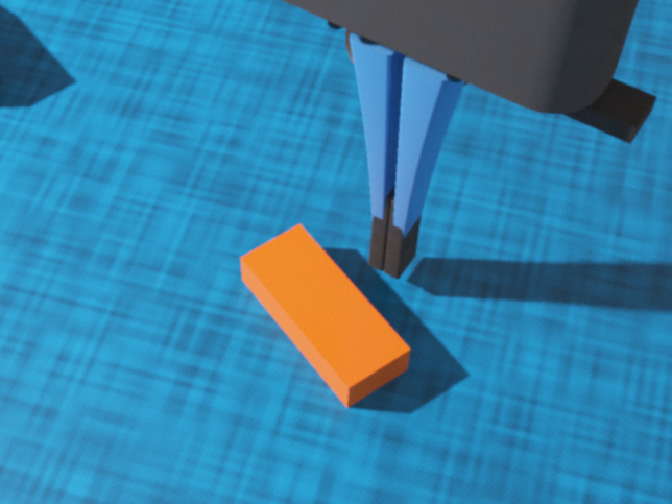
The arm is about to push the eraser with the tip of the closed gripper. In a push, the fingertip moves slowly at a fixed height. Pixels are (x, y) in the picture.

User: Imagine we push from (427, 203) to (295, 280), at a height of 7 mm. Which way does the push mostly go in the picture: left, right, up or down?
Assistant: left

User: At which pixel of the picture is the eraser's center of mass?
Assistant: (322, 313)

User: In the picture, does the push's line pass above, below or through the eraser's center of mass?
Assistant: Above it

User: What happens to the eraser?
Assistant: It slides, and turns counterclockwise by about 30° (seen from above).
